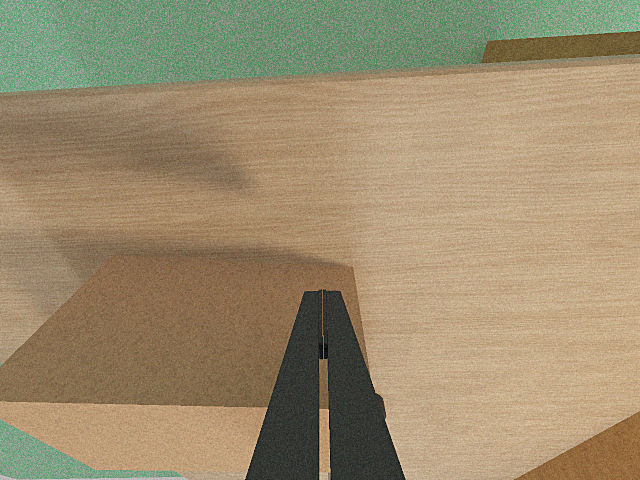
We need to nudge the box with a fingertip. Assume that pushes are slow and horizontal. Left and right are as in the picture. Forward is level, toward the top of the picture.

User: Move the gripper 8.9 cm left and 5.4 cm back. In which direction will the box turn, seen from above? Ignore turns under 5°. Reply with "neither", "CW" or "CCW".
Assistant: CCW
